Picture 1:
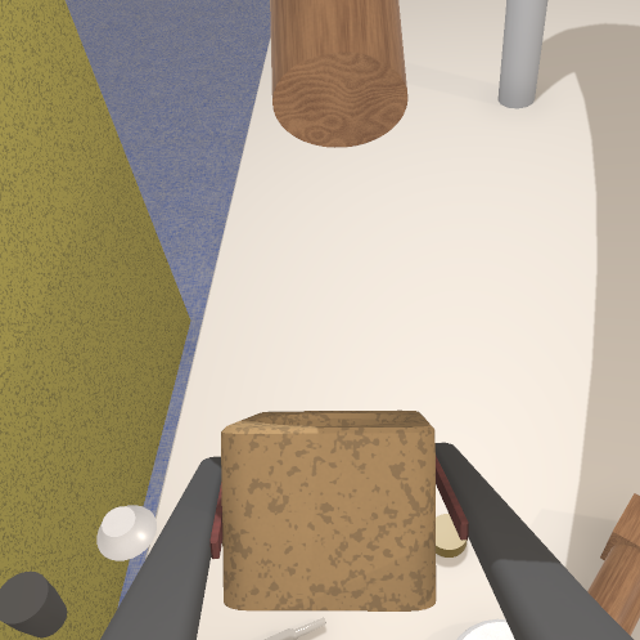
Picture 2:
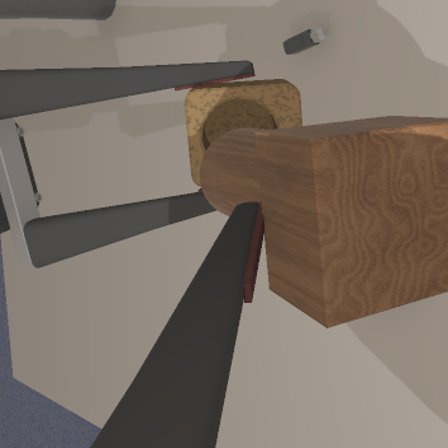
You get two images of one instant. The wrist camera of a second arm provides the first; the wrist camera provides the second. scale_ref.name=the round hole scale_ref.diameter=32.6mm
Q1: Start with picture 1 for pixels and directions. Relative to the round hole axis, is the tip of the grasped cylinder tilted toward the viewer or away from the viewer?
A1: Toward
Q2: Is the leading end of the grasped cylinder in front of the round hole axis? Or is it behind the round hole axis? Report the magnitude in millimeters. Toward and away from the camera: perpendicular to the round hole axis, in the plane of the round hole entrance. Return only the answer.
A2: In front, 0.5 mm
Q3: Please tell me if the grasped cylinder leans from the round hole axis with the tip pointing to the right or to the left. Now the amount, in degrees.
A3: Right, 2°
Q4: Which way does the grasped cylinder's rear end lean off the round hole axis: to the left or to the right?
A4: Left
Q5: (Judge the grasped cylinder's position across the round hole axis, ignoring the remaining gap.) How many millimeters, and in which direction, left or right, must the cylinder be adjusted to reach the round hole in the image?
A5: 2.1 mm, left
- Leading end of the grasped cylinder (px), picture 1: (340, 104)
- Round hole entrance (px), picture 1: (334, 418)
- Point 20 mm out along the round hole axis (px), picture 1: (333, 329)
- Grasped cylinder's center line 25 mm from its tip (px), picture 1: (335, 14)
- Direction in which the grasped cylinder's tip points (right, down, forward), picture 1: [0.06, 0.96, -0.29]
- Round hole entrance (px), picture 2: (240, 136)
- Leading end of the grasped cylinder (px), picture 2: (244, 172)
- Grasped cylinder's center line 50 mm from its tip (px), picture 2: (308, 191)
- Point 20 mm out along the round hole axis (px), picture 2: (241, 143)
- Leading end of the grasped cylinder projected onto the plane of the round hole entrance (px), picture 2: (240, 141)
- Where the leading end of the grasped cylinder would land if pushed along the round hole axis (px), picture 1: (343, 418)
